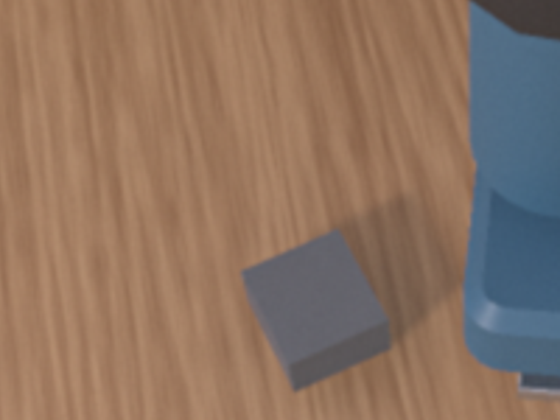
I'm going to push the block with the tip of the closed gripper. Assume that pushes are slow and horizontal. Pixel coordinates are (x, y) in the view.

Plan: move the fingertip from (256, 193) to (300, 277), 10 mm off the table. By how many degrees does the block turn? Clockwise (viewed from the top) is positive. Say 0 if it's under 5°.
0
